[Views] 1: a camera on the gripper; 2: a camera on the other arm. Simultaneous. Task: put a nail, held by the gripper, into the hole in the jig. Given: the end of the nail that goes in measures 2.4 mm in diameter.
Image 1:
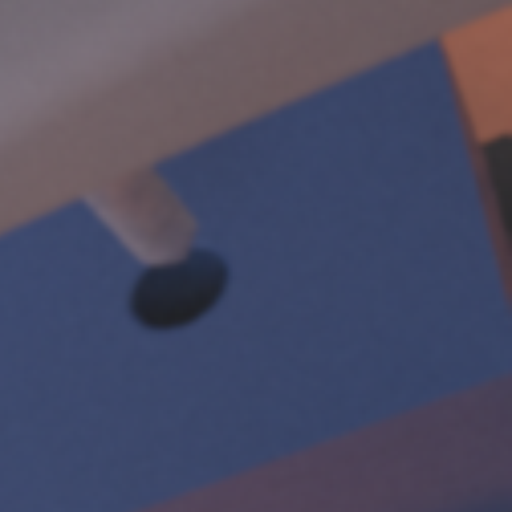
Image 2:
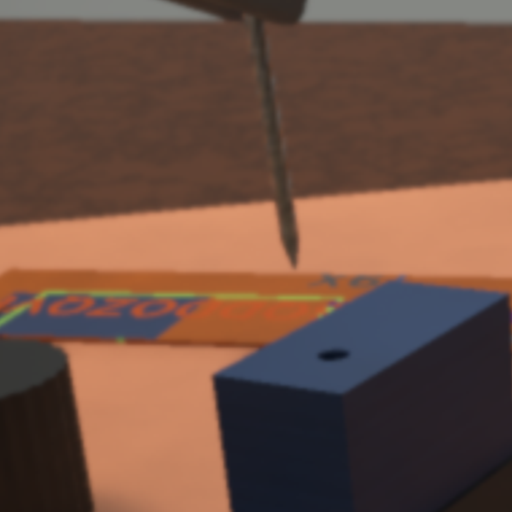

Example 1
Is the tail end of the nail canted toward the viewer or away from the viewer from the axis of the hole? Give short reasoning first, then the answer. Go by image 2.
If it were straight, the nail would be seen about 74° from end-on
It's seen about 77° from end-on
Its tail end leans 77 - 74 = 3° away from the viewer, so its leading end points toward the viewer
Answer: Away
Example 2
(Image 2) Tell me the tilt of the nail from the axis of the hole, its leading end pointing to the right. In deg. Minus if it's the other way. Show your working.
Leading end at [295, 269]
20 mm back along its center line: [269, 109]
If it were straight, that would be at [277, 110]
The difference has a component of 8.0 px to the left
At about 8.21 px/mm, that's 8.0 / 8.21 = 1.0 mm
Its tail end leans asin(1.0 / 20) = 3° that way, so its leading end points to the right
Answer: 3
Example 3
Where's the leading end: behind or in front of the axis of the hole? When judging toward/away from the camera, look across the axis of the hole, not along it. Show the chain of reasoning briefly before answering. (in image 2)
Image 2: leading end at [295, 269], hole at [333, 354]
Image 1: leading end at [182, 256], hole at [178, 286]
Let g be the gap along the axis, d the offset away from image 2's camera, and s the offset to the right in image 2
s ≈ -3.7 mm
In image 2 it looks 11.2 mm out along the axis: 0.95 g + 0.32 d = 11.2
In image 1 it looks 0.7 mm across the axis (right is positive): -0.93 d - 0.37 s = 0.7
Solving: g = 11.5 mm, d = 0.7 mm
Answer: Behind
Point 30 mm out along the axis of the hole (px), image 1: [22, 65]
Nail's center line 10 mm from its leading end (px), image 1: [132, 199]
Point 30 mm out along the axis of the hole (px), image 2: [309, 121]
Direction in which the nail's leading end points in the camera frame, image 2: [0.13, 0.91, 0.39]
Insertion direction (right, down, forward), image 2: [0.07, 0.90, 0.44]
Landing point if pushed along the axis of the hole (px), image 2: [304, 356]
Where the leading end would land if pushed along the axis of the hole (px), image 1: [231, 329]
